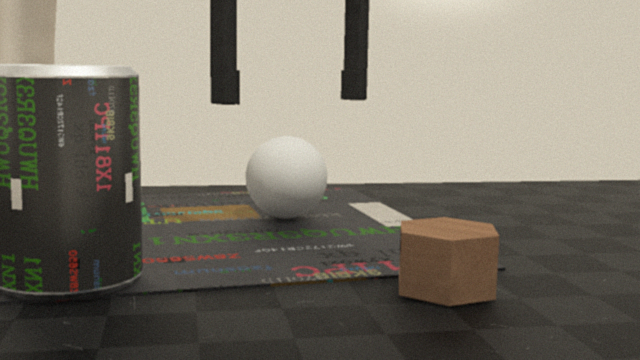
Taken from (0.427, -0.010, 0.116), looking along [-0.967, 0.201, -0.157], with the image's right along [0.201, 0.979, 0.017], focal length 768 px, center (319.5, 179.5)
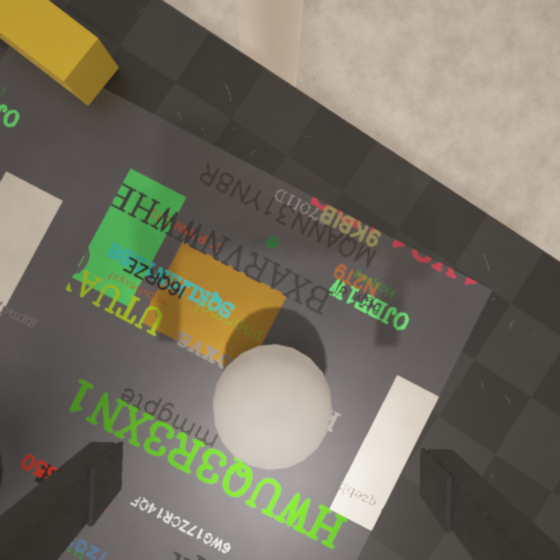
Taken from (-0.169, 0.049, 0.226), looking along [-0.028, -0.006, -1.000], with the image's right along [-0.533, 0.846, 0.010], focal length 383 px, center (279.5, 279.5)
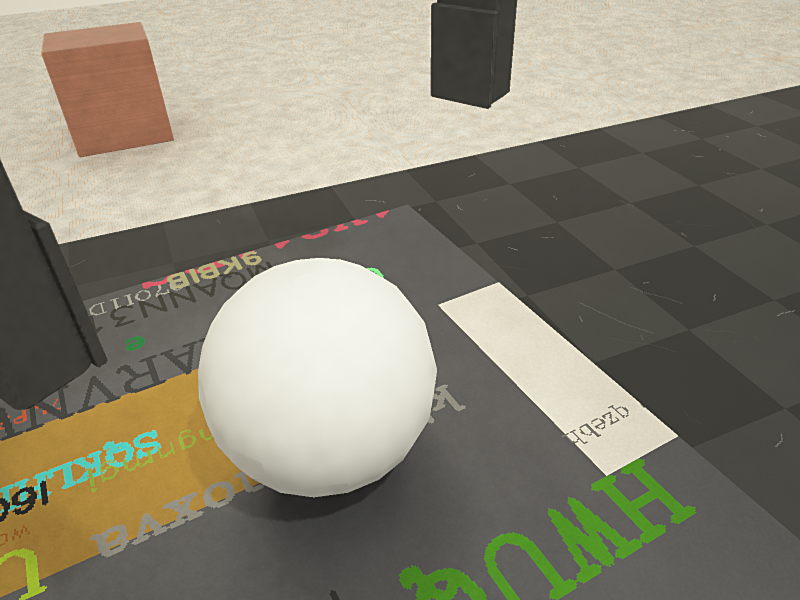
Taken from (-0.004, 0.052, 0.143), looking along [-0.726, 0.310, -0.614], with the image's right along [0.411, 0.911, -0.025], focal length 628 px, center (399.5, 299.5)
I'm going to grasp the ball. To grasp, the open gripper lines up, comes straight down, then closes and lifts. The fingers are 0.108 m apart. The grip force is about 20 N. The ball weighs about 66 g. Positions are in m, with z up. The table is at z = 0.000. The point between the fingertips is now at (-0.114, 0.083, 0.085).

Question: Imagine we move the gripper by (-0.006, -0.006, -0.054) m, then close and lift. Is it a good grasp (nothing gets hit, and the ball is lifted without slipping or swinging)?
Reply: Yes

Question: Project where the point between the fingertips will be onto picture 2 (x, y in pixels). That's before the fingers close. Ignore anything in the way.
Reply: (268, 400)

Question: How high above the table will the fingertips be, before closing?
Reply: 0.031 m

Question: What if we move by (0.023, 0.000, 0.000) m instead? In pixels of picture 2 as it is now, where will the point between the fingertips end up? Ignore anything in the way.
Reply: (237, 523)

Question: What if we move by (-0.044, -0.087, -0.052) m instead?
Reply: (172, 252)

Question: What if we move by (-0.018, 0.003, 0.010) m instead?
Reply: (306, 441)

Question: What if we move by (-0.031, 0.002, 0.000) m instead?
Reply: (321, 399)
